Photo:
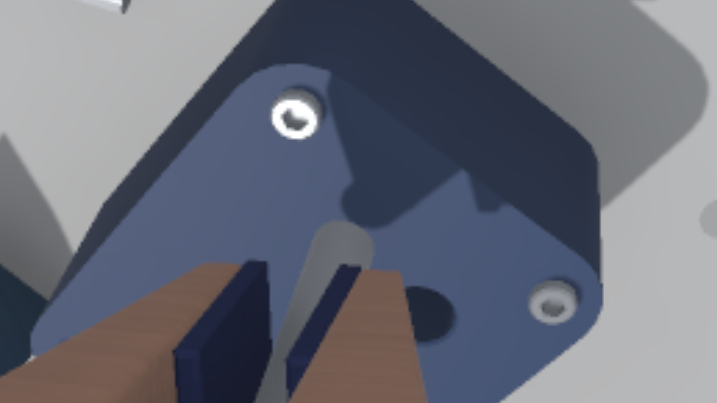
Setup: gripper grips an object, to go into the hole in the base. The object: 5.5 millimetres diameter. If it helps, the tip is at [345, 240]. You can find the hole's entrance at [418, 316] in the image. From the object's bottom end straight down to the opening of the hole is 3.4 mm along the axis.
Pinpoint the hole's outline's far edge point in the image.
[412, 342]

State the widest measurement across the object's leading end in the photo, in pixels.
47

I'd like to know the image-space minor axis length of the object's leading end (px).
35

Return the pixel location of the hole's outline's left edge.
[382, 309]

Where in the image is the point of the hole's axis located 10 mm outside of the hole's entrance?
[406, 386]

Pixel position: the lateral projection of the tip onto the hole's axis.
[414, 339]

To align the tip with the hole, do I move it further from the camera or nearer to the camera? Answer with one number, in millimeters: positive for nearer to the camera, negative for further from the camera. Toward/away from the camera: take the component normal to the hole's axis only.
-10

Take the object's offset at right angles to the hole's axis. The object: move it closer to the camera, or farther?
Farther

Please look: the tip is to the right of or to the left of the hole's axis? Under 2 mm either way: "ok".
left

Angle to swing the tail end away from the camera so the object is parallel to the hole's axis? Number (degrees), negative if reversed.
-3

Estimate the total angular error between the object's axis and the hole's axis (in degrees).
4
